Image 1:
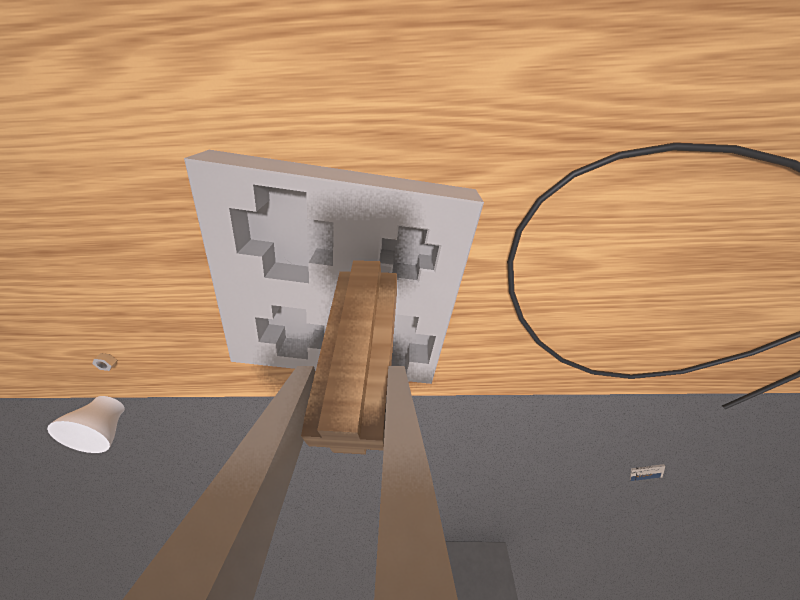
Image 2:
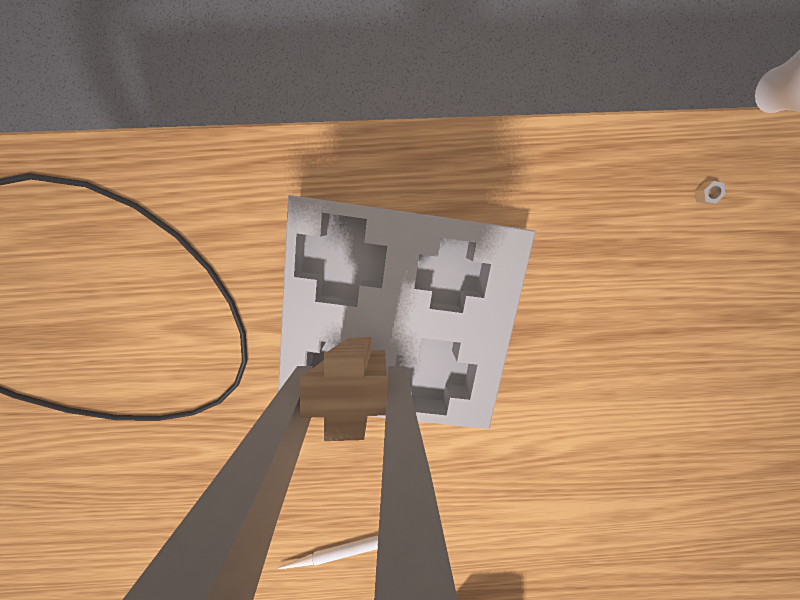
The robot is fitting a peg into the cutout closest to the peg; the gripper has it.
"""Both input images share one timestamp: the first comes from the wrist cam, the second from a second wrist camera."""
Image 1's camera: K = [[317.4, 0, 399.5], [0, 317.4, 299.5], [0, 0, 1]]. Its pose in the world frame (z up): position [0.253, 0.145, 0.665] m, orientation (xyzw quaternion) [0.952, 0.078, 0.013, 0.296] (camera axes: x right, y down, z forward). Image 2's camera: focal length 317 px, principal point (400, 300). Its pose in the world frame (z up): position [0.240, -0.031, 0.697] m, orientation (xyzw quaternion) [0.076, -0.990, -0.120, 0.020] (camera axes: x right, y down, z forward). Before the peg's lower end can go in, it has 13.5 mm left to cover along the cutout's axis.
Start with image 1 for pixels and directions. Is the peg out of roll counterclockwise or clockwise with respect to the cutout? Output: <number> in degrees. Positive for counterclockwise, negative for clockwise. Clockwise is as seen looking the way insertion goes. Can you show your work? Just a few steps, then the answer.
Across its tip, its midline runs from (341, 280) to (396, 281)
Matched to the cutout, that would run from (341, 277) to (396, 284)
So it's rolled about 8° counterclockwise
=> +8
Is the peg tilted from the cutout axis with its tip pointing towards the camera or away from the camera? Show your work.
If it were straight, the peg would be seen about 32° from end-on
It's seen about 48° from end-on
Its back end leans 48 - 32 = 16° away from the camera, so its tip points towards the camera
=> Towards
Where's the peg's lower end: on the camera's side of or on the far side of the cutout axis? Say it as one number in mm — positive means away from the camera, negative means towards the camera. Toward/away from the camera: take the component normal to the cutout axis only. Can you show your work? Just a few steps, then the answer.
Image 1: tip at (369, 280), cutout at (408, 255)
Image 2: tip at (360, 362), cutout at (330, 365)
Let g be the gap along the axis, d the offset away from image 1's camera, and s the offset to the right in image 1
s ≈ -20.1 mm
In image 1 it looks 13.6 mm out along the axis: 0.44 g + 0.89 d + 0.11 s = 13.6
In image 2 it looks -8.6 mm out along the axis: 0.46 g - 0.84 d + 0.27 s = -8.6
Solving: g = 13.4 mm, d = 11.1 mm
=> +11.1
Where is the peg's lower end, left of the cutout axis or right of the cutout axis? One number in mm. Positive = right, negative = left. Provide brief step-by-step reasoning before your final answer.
Tip at (369, 280), cutout at (408, 255)
Gap along the axis ≈ 13.5 mm
Pushed straight in, it lands at (371, 268)
Its miss has a component of 35.5 px left
Scale that way ≈ 1.76 px/mm
Offset = 35.5 / 1.76 = 20.2 mm
=> -20.2
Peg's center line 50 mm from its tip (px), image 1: (356, 364)
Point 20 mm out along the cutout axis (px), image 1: (408, 272)
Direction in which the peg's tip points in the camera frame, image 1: [0.05, -0.78, 0.63]
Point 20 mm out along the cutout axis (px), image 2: (324, 380)
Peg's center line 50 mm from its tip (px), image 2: (352, 378)
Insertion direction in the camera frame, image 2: [-0.02, -0.24, 0.97]
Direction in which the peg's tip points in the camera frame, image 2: [-0.05, 0.05, 1.00]
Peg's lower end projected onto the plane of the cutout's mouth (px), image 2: (362, 353)
